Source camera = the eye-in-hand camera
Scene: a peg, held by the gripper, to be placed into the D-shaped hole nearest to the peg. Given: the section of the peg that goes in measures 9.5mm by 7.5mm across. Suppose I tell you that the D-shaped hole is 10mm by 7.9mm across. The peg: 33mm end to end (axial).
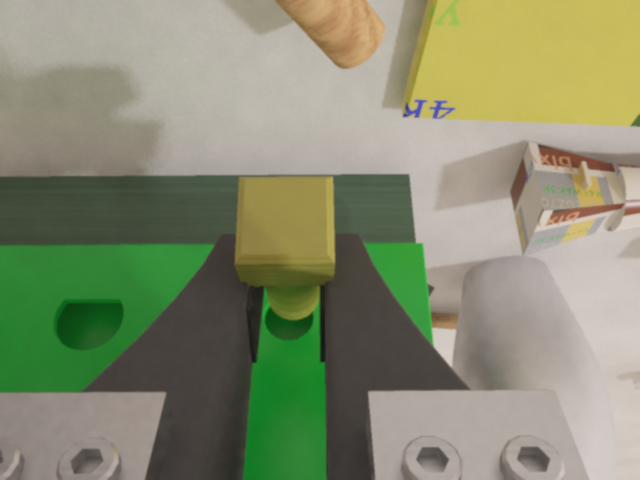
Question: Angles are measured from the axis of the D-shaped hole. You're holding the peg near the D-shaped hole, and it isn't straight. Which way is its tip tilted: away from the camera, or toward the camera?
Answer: away
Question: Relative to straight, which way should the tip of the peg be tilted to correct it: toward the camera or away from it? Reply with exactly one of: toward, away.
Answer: toward
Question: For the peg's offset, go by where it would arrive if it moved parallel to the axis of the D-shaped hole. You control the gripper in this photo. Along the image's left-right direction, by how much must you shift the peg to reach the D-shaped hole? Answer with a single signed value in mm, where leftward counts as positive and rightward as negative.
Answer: +1.4 mm
